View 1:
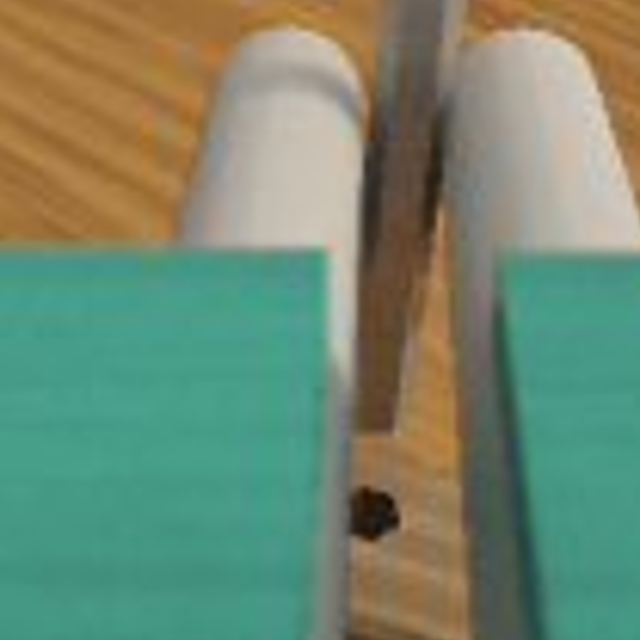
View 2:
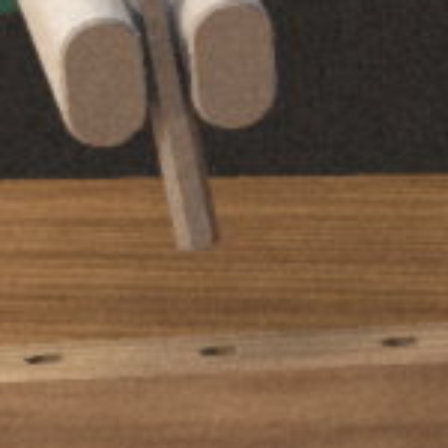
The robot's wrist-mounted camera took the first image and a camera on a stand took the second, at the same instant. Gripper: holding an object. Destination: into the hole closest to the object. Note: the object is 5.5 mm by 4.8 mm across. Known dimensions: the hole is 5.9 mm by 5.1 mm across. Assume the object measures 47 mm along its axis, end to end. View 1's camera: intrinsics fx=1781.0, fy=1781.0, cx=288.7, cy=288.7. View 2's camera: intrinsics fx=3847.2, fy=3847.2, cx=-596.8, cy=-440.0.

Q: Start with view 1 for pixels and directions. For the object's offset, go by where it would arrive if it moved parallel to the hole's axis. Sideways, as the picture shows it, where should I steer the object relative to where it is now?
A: Further left

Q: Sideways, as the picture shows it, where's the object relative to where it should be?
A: Too far right

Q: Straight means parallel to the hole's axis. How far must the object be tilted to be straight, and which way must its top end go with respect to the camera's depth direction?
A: 1.8 degrees, top end toward the camera

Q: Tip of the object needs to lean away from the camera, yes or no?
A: Yes

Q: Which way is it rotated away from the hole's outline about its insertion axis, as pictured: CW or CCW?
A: CCW

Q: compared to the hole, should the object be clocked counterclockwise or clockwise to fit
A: clockwise

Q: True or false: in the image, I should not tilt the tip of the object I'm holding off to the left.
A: True

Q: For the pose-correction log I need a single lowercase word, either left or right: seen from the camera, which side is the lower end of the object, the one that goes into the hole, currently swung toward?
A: left

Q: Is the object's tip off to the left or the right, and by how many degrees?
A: The left, 4.5°
